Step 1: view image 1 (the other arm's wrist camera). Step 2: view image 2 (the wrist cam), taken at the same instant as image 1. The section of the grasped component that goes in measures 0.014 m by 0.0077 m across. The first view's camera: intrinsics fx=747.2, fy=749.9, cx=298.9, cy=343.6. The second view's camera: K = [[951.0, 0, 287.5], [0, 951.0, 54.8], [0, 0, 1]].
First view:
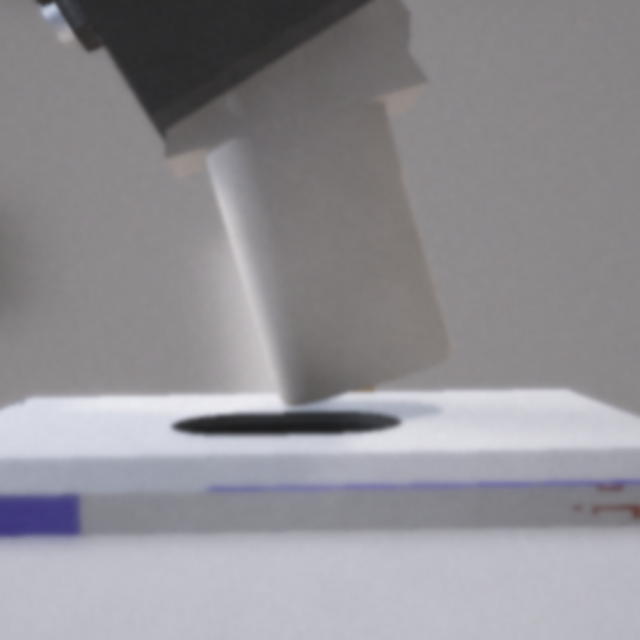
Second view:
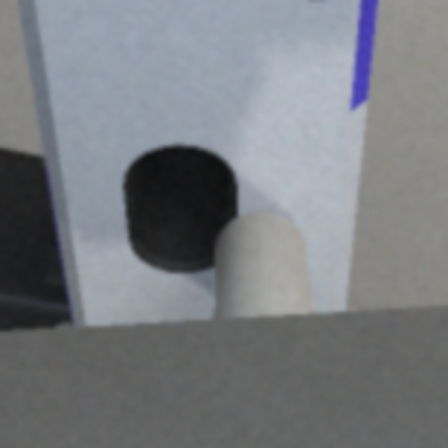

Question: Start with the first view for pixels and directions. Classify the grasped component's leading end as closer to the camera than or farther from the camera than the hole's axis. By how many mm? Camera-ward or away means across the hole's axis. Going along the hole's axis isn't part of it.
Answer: farther, 7.1 mm

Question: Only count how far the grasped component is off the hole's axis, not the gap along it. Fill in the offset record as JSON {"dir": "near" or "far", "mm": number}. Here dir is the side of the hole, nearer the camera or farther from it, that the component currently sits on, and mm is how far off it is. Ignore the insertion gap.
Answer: {"dir": "far", "mm": 7.1}

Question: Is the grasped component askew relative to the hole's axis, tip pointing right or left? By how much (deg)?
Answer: right, 16°

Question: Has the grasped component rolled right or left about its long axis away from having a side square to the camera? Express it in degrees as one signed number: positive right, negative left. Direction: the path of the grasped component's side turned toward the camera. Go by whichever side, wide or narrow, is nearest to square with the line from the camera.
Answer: 6
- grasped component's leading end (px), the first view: [367, 380]
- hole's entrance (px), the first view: [286, 422]
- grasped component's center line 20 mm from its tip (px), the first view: [293, 124]
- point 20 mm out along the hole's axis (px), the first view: [281, 121]
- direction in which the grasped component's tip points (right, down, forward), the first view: [0.29, 0.96, 0.07]
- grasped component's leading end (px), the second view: [262, 277]
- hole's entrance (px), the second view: [181, 212]
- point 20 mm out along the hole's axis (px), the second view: [172, 430]
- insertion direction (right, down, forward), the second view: [-0.06, -0.61, 0.79]
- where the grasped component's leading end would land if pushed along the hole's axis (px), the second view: [261, 259]
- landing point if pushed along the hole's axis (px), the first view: [368, 405]
